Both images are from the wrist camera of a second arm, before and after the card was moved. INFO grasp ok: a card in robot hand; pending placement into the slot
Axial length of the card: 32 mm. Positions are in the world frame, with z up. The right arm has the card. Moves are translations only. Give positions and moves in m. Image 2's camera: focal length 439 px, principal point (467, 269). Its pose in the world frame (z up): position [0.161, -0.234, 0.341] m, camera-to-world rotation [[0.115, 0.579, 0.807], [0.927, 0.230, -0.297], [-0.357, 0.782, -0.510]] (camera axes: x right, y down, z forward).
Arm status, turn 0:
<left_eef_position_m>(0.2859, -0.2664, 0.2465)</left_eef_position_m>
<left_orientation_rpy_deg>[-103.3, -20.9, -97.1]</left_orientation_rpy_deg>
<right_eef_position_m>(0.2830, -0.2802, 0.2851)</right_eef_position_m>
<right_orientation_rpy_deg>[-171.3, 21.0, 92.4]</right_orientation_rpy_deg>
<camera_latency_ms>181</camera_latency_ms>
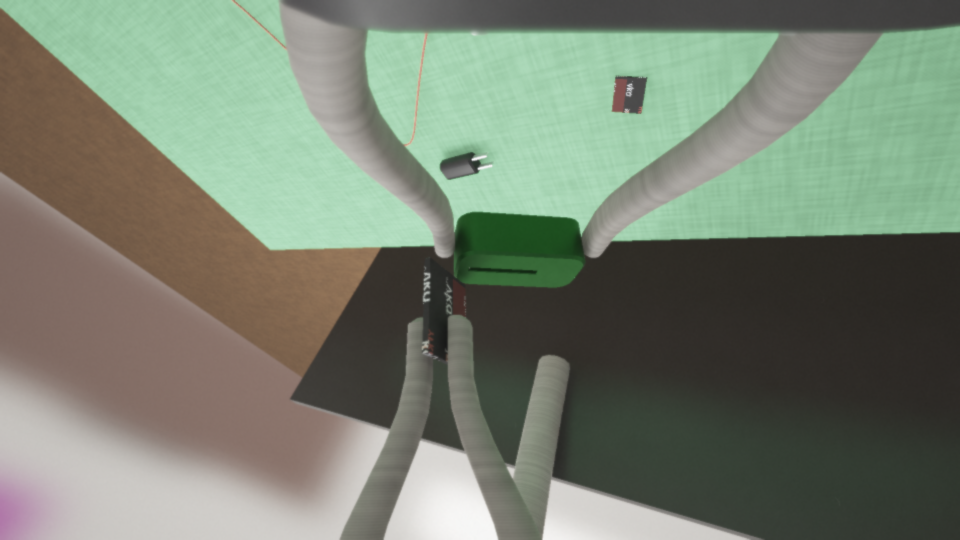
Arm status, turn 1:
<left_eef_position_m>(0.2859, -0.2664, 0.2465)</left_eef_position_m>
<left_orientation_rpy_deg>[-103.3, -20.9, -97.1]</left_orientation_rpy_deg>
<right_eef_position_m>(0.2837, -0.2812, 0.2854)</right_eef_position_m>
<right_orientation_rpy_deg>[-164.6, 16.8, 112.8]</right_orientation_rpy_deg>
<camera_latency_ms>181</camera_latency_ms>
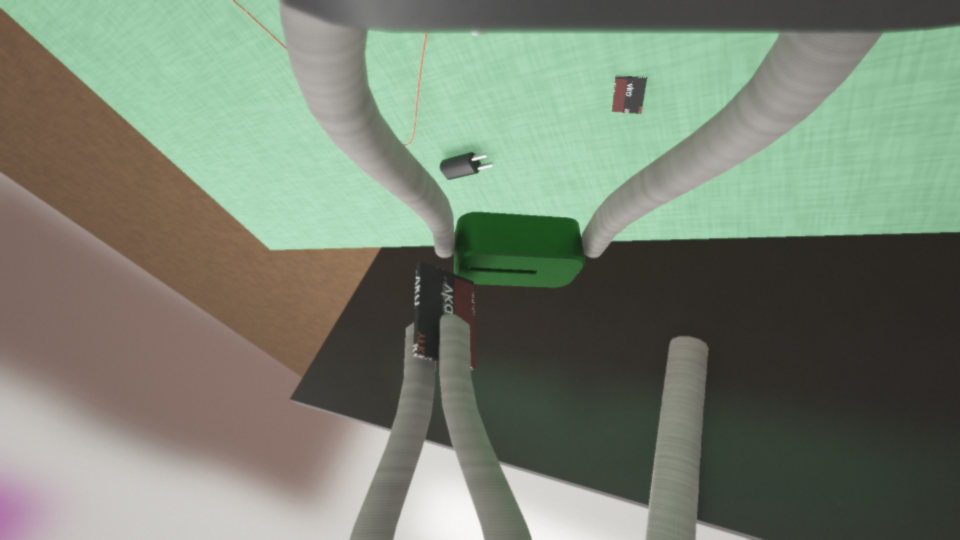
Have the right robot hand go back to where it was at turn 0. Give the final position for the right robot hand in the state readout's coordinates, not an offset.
(0.2830, -0.2802, 0.2851)
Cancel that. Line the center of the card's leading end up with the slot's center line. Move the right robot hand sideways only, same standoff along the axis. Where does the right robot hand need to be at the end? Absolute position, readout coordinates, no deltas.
(0.2879, -0.2630, 0.2777)
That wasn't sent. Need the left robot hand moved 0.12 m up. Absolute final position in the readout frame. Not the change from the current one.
(0.2859, -0.2664, 0.3665)
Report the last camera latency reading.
181 ms
